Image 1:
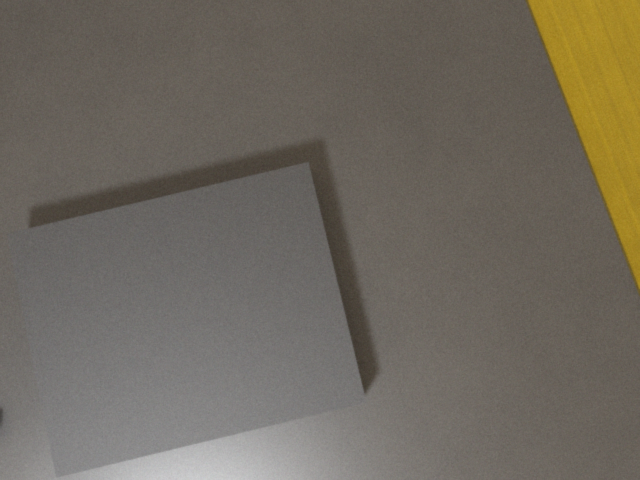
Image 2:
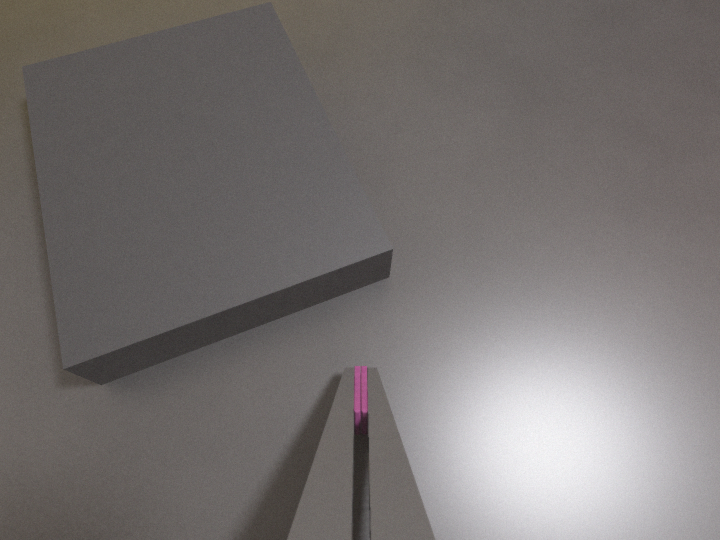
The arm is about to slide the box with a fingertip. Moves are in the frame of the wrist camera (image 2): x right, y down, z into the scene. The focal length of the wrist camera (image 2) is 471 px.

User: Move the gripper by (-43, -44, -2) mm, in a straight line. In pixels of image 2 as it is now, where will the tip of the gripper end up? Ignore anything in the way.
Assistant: (224, 235)

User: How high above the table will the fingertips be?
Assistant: 26 mm

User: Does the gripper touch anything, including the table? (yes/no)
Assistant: yes

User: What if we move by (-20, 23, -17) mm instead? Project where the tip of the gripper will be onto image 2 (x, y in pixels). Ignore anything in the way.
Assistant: (290, 472)
